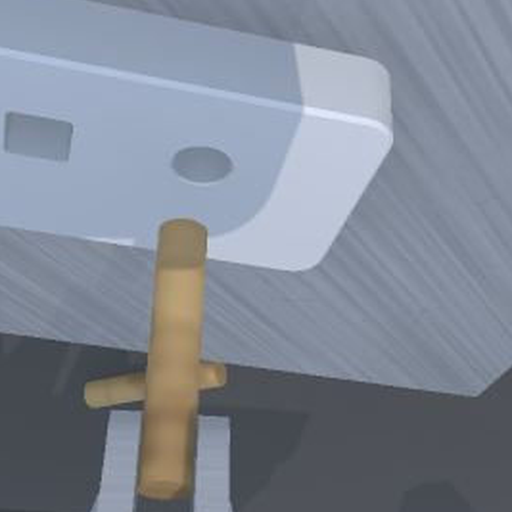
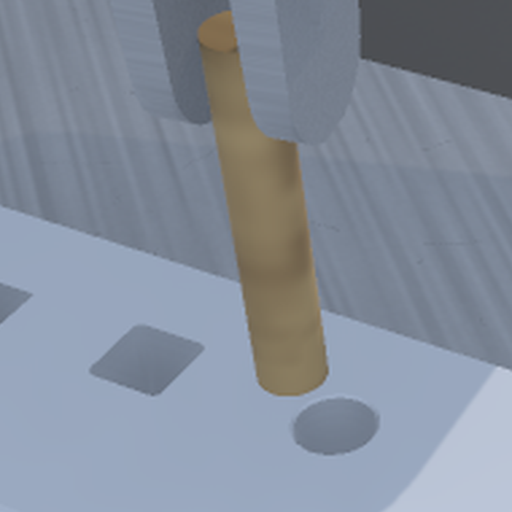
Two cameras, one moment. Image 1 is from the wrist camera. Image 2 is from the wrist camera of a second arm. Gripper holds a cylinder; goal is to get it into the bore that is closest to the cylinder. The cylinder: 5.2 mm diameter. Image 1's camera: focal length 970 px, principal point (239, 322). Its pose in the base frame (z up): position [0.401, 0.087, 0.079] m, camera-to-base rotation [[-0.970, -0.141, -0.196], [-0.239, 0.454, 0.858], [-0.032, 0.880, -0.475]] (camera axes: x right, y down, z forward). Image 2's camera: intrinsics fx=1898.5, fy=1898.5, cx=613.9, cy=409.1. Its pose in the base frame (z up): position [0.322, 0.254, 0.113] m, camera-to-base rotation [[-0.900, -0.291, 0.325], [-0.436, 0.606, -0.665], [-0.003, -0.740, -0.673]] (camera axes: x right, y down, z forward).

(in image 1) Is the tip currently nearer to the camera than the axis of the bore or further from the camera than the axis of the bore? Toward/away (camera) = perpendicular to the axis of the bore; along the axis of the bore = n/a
Further
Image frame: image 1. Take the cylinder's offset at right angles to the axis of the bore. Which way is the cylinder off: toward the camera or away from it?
Away from the camera, 2.5 mm.
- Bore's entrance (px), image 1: (201, 166)
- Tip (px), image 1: (183, 232)
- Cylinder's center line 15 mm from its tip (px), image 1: (174, 360)
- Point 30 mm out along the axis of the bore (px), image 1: (185, 429)
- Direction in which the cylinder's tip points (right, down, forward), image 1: [0.03, -0.88, 0.47]
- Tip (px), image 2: (292, 372)
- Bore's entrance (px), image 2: (335, 423)
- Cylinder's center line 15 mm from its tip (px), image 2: (266, 203)
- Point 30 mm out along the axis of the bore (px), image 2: (287, 83)
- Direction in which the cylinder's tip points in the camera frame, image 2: [0.00, 0.74, 0.67]
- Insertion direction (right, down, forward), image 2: [0.00, 0.74, 0.67]
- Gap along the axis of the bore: 6.8 mm
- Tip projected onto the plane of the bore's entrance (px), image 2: (303, 441)
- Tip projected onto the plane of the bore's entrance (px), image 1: (187, 179)
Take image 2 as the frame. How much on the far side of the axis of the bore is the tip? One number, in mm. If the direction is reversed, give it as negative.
-1.5
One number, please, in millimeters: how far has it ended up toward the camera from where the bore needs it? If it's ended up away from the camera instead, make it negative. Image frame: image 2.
+1.5 mm
